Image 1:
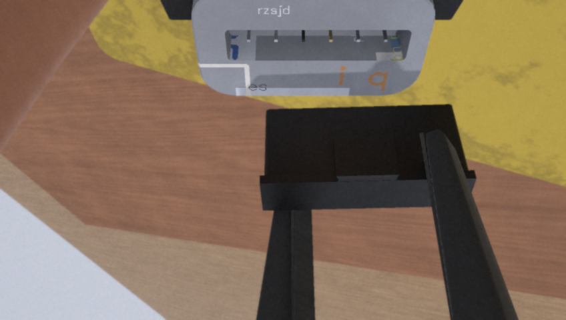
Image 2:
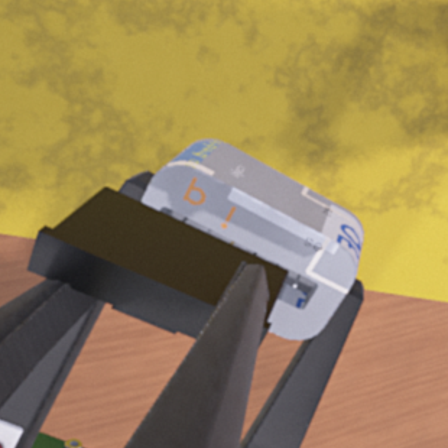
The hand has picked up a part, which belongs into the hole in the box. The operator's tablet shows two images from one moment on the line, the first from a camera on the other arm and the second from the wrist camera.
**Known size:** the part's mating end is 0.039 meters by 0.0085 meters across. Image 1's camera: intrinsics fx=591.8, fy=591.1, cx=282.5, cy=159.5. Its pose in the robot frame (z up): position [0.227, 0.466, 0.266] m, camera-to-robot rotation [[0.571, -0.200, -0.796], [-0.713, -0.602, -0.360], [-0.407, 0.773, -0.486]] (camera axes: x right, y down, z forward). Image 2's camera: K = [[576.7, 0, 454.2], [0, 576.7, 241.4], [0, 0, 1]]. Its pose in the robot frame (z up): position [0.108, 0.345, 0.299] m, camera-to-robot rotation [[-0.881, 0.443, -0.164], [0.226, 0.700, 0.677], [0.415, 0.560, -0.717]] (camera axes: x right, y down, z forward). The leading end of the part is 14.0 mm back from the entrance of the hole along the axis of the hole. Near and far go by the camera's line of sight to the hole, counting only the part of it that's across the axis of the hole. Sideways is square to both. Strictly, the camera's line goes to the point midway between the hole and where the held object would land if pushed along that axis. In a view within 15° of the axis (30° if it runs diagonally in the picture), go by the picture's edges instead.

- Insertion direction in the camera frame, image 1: [0.00, -0.82, 0.57]
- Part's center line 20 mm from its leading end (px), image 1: (365, 194)
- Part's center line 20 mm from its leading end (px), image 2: (152, 300)
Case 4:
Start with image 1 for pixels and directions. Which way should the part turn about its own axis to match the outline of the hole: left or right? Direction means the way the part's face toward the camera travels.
Right
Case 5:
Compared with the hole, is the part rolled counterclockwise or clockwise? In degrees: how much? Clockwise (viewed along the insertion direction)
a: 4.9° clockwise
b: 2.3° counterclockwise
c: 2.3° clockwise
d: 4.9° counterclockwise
b
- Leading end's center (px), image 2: (194, 244)
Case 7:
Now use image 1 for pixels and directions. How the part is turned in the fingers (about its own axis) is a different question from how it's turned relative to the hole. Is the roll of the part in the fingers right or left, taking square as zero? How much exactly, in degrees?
Right, 30.6°
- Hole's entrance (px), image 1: (317, 45)
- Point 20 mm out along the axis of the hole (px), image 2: (208, 306)
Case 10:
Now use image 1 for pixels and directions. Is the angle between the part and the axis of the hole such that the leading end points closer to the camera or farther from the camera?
Farther
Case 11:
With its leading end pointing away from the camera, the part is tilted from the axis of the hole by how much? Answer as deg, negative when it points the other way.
4.3
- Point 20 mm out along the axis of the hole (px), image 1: (320, 117)
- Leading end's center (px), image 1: (357, 119)
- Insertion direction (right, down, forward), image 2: [-0.06, -0.44, 0.90]
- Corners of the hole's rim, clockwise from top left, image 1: (224, 29), (412, 29), (405, 60), (227, 60)
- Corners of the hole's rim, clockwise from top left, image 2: (162, 205), (320, 284), (302, 311), (147, 235)
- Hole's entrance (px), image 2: (236, 260)
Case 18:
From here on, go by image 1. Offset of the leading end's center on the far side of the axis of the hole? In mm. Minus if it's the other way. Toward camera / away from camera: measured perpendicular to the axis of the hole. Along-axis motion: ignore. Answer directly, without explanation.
9.1
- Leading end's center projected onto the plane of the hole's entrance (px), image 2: (216, 217)
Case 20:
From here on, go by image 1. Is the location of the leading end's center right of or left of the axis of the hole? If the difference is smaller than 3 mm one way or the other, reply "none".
Right
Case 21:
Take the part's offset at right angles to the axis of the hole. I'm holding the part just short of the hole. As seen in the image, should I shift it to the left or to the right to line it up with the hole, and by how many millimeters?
To the left, 7.5 mm
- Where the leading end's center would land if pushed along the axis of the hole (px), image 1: (353, 71)
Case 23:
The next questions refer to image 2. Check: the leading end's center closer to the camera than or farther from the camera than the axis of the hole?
Closer
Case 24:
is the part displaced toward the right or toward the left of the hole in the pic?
toward the left
